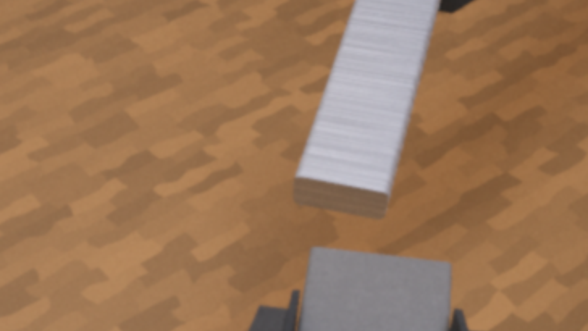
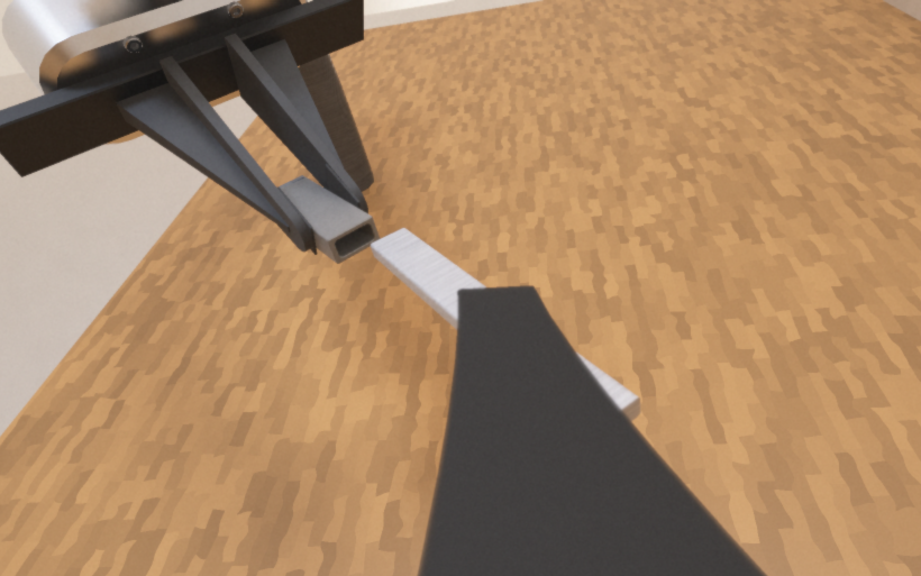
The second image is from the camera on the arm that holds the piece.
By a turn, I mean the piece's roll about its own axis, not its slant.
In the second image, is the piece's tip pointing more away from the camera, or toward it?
away
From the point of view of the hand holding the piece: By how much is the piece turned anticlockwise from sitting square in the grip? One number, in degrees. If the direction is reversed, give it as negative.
12
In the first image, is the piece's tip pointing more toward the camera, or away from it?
toward
